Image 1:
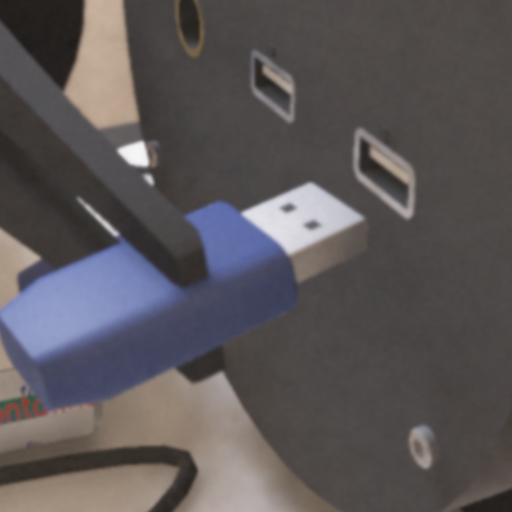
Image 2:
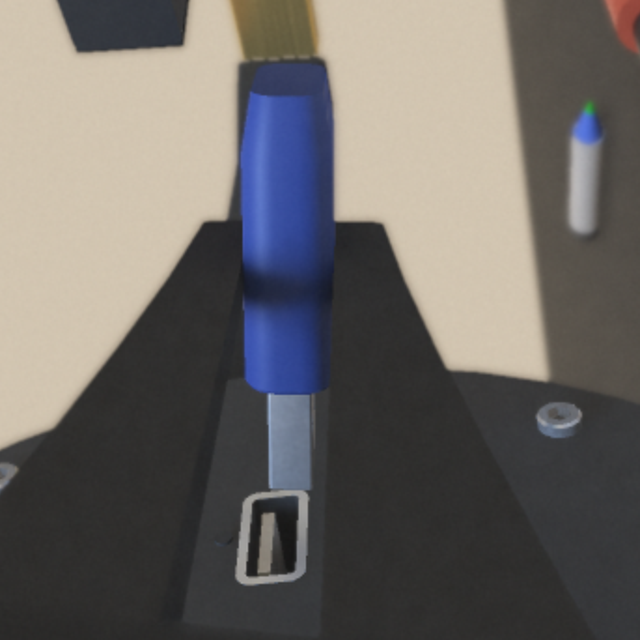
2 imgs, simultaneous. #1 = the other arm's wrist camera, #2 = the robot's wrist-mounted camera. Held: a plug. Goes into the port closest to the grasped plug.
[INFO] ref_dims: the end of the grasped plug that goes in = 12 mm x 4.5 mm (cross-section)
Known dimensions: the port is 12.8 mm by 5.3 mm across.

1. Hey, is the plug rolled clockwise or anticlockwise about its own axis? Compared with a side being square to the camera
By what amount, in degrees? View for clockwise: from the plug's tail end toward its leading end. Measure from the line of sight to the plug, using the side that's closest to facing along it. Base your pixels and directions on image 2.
clockwise, 3°
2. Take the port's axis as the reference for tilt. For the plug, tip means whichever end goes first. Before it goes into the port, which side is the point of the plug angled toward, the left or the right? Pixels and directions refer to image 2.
It's angled toward the left.
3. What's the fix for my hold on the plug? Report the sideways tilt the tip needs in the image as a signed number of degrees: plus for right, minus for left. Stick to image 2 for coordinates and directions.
10°
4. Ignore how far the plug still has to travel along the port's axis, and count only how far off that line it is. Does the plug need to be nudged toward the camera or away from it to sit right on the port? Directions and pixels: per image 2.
Toward it
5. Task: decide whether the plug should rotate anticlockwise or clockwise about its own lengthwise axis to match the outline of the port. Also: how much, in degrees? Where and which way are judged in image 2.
0°
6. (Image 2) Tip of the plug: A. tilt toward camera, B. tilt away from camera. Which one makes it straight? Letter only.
B
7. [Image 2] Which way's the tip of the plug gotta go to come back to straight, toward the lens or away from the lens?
Away
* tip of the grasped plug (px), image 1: (340, 214)
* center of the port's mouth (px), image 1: (383, 172)
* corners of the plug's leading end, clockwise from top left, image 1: (311, 181), (367, 218), (370, 249), (315, 211)
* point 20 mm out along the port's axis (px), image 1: (239, 203)
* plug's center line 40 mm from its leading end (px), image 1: (39, 353)
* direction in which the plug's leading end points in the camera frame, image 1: [0.81, -0.33, 0.48]
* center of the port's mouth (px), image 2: (273, 535)
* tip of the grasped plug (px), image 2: (293, 461)
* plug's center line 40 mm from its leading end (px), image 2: (289, 99)
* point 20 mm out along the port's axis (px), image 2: (240, 375)
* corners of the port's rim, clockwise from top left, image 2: (252, 499), (299, 494), (295, 573), (245, 578)
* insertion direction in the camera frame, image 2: [0.18, 0.93, 0.33]
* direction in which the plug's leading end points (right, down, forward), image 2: [0.02, 0.97, 0.23]
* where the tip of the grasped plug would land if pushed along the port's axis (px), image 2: (304, 518)
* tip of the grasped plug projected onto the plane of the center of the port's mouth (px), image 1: (391, 202)
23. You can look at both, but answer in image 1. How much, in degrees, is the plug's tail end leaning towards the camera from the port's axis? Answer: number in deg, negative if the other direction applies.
1
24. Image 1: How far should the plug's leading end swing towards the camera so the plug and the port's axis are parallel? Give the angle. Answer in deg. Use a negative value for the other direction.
1
